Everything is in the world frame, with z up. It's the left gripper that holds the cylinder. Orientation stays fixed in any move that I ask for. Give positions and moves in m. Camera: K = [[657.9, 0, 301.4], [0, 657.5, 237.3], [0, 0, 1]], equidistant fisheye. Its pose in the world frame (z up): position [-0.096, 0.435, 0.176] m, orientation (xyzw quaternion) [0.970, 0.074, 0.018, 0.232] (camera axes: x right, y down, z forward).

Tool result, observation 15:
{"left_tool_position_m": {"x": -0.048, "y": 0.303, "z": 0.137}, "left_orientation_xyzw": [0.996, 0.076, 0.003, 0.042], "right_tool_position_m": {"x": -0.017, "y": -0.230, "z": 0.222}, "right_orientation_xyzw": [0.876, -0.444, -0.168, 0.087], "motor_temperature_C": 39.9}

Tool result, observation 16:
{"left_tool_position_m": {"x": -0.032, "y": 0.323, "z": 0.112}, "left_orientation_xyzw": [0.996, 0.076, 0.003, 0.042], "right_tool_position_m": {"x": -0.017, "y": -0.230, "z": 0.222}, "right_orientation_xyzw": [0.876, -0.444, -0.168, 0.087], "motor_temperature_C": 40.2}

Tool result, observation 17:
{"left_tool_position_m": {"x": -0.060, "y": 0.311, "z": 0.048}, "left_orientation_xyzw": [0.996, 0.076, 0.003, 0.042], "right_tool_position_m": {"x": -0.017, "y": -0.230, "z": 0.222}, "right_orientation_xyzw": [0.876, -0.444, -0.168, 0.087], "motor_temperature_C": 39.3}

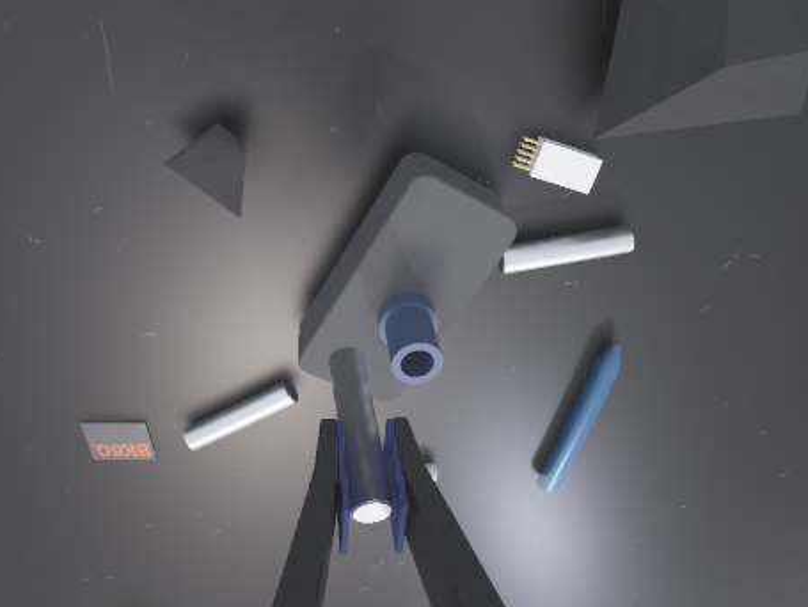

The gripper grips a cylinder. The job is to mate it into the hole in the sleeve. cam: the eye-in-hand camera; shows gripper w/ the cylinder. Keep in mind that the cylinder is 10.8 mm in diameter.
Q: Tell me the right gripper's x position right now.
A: -0.017 m
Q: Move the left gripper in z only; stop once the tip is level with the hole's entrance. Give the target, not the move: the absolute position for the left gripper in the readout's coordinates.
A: {"x": -0.060, "y": 0.311, "z": 0.041}
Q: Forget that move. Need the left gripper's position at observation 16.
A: {"x": -0.032, "y": 0.323, "z": 0.112}
